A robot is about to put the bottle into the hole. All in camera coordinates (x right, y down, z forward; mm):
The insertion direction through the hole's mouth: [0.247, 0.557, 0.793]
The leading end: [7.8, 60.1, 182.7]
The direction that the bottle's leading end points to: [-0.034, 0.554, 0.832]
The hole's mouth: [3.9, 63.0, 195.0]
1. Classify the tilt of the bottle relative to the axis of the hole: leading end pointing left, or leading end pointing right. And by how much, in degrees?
Left, 16.3°
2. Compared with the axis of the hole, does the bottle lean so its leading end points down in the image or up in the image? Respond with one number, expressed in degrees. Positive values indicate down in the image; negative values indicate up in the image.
-1.4
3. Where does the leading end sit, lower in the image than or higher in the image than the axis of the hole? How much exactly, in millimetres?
Lower, 4.7 mm
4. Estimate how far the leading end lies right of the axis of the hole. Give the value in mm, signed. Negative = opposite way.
6.7
